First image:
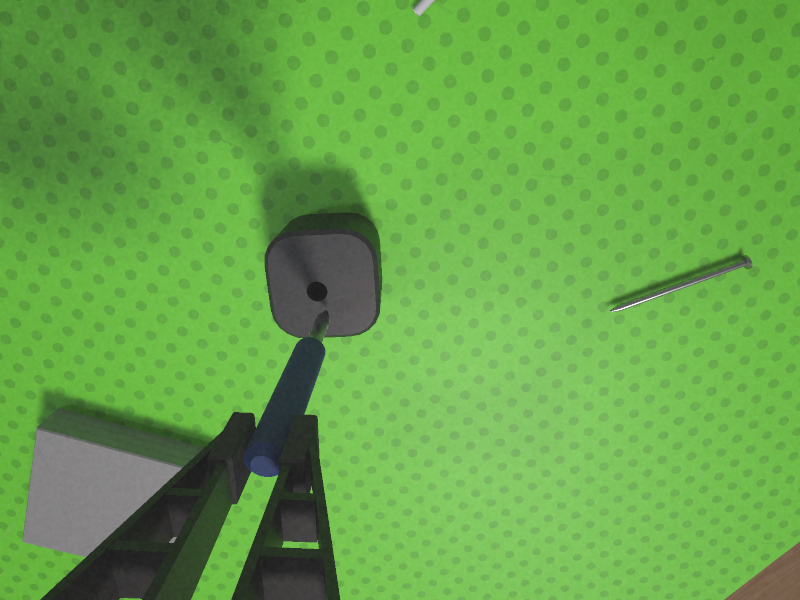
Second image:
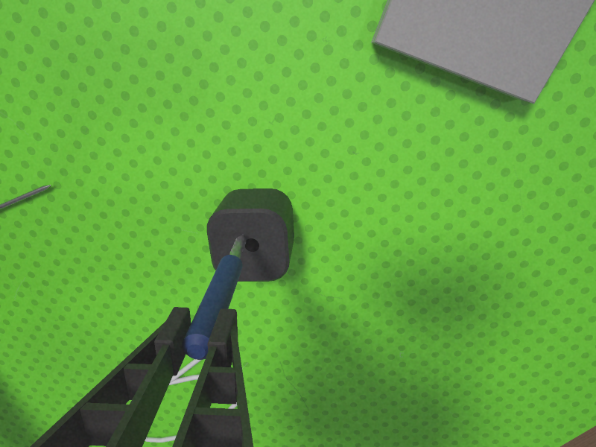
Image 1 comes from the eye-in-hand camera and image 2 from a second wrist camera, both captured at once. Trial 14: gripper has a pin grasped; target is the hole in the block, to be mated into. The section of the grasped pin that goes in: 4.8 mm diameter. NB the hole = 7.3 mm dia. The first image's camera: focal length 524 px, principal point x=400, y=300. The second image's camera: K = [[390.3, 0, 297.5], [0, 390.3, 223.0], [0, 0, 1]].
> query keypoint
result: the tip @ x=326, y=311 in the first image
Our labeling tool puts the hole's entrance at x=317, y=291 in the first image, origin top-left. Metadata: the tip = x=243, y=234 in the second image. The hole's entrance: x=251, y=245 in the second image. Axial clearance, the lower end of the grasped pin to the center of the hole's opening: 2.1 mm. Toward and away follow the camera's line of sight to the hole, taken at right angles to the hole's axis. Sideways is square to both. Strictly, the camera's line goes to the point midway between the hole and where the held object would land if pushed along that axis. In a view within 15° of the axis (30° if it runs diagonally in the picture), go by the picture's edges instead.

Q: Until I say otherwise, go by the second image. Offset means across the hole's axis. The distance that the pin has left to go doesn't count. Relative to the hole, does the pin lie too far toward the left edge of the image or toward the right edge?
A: It lies too far toward the left edge.

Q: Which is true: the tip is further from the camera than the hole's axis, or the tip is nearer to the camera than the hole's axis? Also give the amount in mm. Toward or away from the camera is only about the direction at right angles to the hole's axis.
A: nearer, 4.6 mm

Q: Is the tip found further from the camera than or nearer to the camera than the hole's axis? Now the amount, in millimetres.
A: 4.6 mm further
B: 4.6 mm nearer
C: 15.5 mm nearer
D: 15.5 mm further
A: B

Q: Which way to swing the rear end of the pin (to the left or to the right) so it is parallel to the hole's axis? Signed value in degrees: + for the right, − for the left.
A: -1

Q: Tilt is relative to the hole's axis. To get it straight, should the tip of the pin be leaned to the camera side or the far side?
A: Lean it 3° to the camera side.

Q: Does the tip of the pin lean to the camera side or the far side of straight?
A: It leans to the far side, by 3°.
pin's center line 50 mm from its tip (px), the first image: x=295, y=387
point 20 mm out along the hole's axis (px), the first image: x=307, y=312
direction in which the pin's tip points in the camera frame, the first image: [0.03, -0.38, 0.92]
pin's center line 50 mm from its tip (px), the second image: x=220, y=292
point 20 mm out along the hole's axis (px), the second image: x=243, y=266
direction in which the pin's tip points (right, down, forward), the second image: [0.03, -0.38, 0.92]
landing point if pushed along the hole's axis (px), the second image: x=244, y=232
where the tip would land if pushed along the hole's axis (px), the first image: x=327, y=308

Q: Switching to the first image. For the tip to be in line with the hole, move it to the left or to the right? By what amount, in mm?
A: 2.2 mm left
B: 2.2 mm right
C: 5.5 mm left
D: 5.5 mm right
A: C

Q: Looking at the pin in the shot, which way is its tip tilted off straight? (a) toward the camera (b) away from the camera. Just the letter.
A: a
